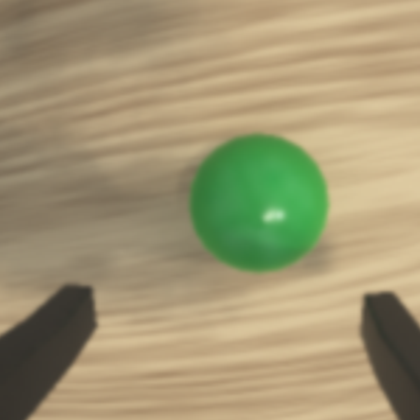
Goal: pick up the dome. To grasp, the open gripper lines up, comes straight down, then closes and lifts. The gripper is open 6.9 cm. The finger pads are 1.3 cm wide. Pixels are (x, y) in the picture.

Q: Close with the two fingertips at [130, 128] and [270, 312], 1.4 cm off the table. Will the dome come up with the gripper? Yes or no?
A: No
